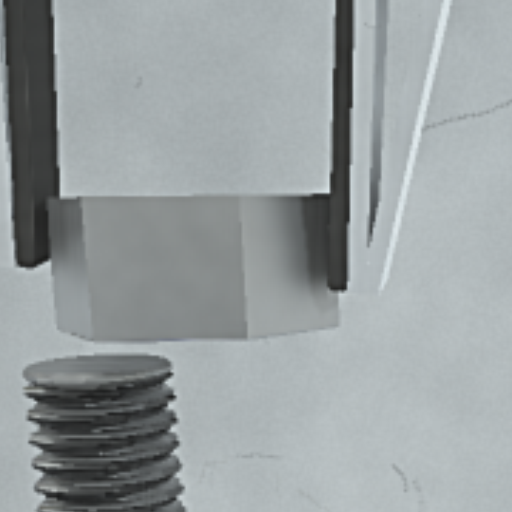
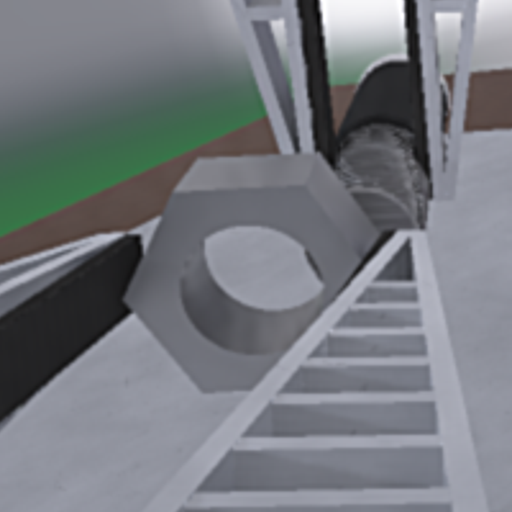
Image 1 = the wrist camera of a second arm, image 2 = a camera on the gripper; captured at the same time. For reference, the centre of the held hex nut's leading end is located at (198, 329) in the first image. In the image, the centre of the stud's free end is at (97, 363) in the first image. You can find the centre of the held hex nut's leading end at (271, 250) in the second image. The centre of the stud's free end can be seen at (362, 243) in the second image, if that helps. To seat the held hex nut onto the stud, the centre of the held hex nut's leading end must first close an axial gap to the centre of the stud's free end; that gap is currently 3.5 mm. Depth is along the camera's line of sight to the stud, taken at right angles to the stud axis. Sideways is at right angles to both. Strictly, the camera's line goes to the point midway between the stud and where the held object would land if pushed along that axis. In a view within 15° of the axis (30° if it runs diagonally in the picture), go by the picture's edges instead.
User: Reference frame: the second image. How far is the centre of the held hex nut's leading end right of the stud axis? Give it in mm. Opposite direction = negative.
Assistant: -11
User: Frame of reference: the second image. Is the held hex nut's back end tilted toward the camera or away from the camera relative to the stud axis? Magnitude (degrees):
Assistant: away, 1.7 degrees
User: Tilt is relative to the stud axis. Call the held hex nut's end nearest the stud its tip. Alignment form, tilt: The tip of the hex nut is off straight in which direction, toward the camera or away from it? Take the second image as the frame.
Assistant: The tip is off straight by 1.7° toward the camera.
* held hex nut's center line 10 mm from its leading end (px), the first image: (192, 231)
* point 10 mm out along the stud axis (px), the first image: (88, 267)
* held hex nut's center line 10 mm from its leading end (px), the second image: (257, 280)
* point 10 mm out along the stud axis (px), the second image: (355, 269)
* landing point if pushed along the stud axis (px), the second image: (275, 242)
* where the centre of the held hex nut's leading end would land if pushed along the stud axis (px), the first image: (201, 363)
